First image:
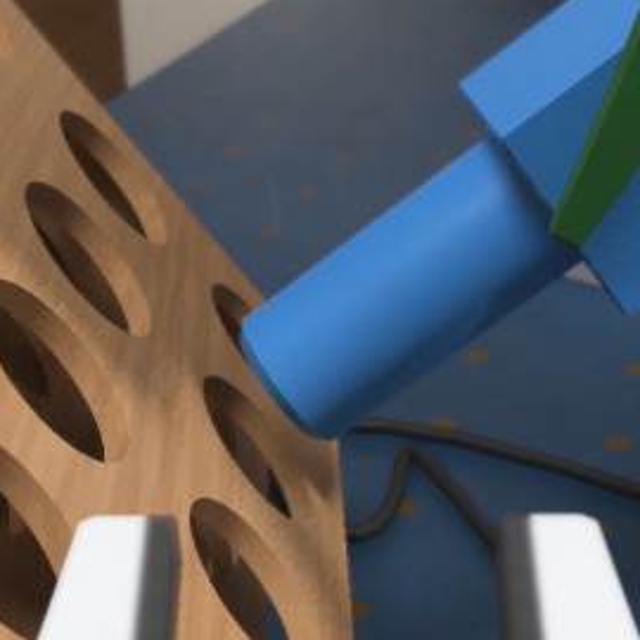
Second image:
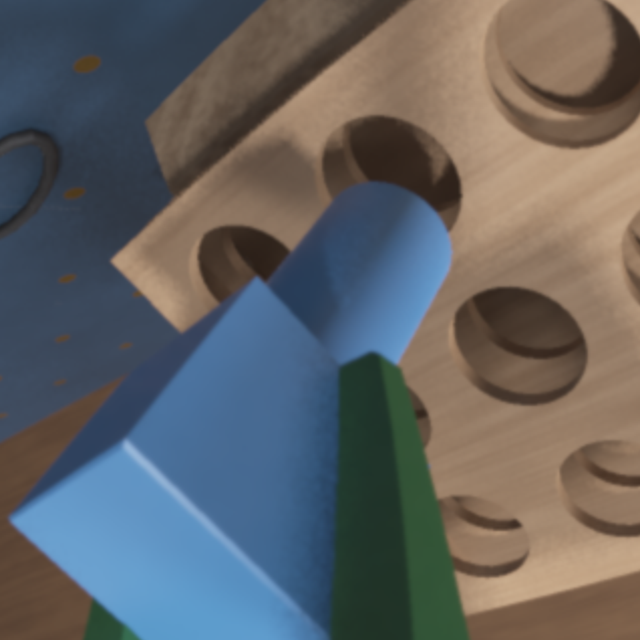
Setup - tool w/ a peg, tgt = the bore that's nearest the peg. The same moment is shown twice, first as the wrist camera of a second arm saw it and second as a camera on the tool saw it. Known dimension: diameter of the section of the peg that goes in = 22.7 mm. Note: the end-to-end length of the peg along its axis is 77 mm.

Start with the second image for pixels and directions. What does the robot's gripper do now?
Swing the peg's back end 4° to the near side, pivoting on its leading end. Shift the peg 5.0 mm left and 3.1 mm to the near side. Then slide it straight in.

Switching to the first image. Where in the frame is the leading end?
(279, 387)

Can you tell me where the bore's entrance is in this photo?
(258, 448)

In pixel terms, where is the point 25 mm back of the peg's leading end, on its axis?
(413, 288)

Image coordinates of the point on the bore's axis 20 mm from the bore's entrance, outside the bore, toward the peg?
(363, 374)

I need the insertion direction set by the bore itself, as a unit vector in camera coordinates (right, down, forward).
[-0.80, 0.56, 0.24]

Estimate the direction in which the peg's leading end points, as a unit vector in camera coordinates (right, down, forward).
[-0.80, 0.58, 0.17]

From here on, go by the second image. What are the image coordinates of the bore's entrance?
(387, 186)

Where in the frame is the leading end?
(390, 236)

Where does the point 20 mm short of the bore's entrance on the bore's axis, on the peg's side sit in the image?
(351, 239)

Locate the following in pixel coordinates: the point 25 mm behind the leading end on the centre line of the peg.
(334, 318)

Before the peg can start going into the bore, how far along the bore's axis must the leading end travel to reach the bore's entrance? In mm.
8.5 mm

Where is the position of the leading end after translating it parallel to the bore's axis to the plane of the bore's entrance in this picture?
(403, 214)

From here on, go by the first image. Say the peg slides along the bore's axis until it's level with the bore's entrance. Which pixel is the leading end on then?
(234, 418)
